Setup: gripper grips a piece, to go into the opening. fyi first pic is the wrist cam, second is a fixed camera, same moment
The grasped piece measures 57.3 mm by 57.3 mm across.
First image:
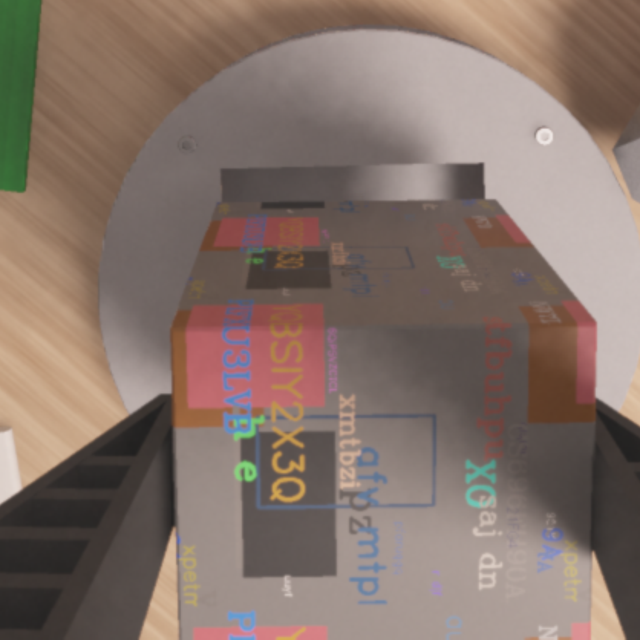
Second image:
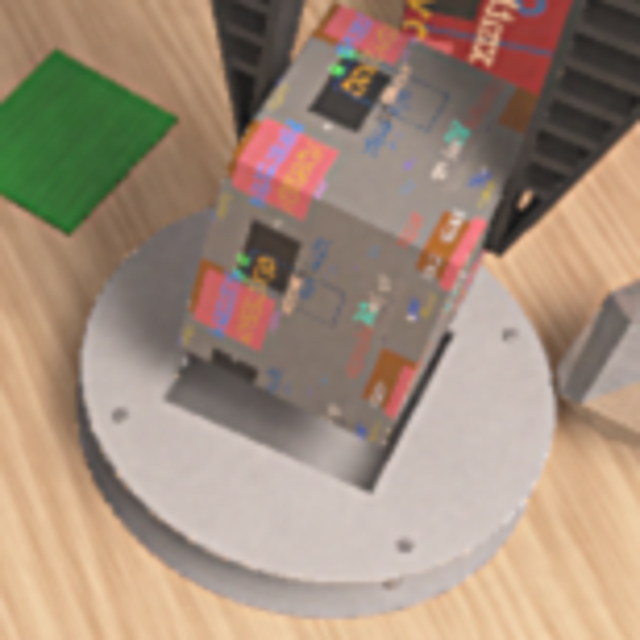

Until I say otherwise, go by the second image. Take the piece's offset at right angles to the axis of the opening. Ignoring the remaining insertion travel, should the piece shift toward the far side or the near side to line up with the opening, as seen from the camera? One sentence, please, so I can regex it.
It should shift toward the far side.
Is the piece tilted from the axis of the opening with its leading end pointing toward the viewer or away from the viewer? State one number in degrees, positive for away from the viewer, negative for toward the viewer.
0
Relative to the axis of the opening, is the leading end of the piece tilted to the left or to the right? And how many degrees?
3° left
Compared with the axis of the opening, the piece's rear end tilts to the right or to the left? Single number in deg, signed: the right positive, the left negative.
3
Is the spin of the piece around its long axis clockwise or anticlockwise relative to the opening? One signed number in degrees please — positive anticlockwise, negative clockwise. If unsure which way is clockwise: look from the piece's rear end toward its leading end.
-1
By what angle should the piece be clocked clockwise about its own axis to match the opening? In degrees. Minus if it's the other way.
-1
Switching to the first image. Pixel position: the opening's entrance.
[355, 293]
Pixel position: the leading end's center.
[357, 334]
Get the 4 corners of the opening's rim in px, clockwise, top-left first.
[219, 168], [484, 162], [488, 417], [230, 419]
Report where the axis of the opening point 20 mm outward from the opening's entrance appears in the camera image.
[354, 323]
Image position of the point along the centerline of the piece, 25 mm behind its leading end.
[363, 381]
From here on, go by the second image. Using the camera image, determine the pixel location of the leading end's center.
[324, 319]
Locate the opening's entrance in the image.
[310, 365]
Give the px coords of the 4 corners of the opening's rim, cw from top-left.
[254, 245], [456, 331], [371, 494], [161, 399]
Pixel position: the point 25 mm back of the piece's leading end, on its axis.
[345, 261]
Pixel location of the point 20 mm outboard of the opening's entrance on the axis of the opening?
[323, 320]
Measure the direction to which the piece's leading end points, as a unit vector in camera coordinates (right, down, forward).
[-0.09, 0.55, 0.83]
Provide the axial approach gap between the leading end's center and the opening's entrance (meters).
0.0225
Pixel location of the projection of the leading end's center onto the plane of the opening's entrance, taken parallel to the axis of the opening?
[310, 370]
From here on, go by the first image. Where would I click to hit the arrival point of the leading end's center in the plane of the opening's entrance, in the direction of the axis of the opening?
[357, 300]
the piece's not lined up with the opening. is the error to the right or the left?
to the right
